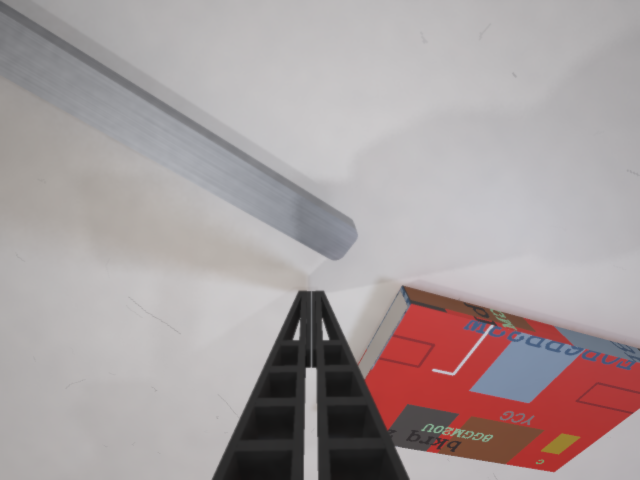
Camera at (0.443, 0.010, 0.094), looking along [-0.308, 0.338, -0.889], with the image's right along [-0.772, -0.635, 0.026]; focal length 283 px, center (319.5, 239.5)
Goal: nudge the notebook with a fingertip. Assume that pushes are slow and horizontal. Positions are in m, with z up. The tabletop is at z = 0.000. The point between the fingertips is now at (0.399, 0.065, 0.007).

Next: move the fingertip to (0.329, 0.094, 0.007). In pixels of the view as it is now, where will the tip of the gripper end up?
(385, 404)

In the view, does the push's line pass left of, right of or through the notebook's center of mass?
Left of it

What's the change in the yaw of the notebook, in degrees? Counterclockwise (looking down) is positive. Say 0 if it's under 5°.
16
